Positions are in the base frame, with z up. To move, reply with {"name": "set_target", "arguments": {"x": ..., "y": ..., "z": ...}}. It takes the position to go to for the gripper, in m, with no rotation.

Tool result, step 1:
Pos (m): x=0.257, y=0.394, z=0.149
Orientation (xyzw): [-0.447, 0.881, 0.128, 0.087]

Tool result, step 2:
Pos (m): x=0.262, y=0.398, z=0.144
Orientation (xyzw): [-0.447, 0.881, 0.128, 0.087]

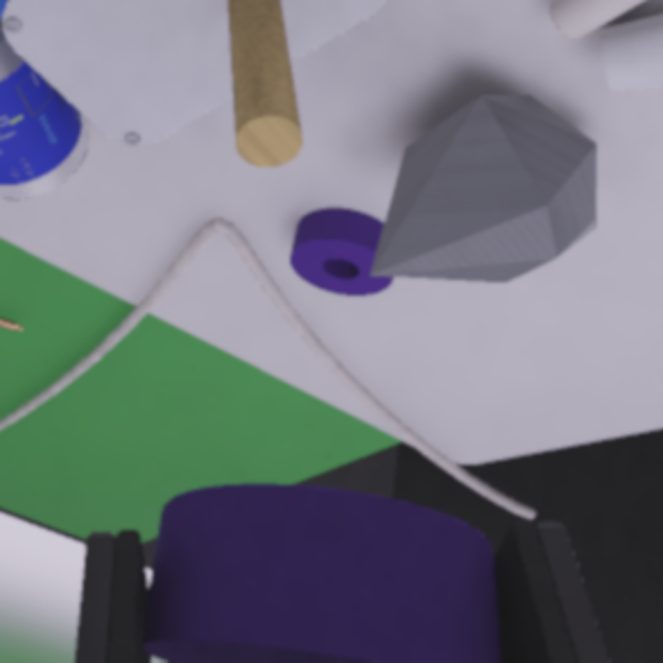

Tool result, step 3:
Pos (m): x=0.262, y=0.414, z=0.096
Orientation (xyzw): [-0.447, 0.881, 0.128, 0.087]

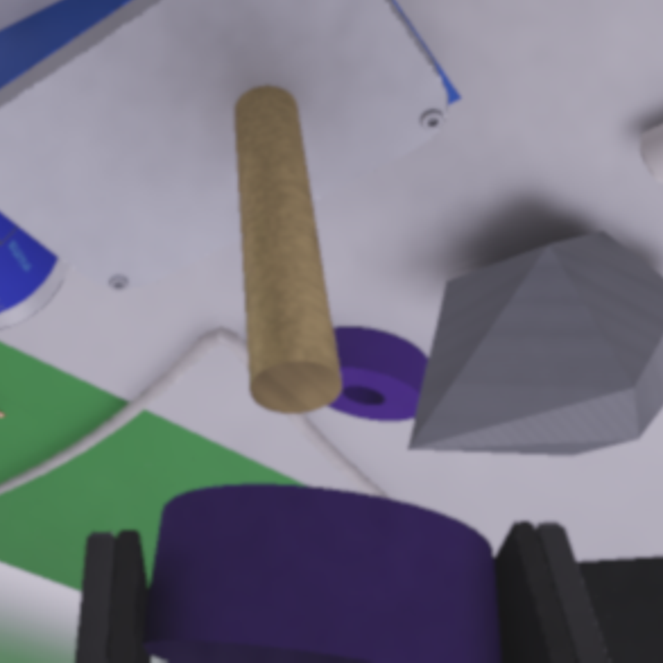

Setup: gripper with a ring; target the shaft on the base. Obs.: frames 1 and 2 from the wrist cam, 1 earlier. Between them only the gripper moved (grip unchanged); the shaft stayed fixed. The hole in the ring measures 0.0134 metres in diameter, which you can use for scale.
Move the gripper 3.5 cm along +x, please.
{"name": "set_target", "arguments": {"x": 0.297, "y": 0.414, "z": 0.096}}

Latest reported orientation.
[-0.447, 0.881, 0.128, 0.087]

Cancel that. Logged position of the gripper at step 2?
x=0.262, y=0.398, z=0.144
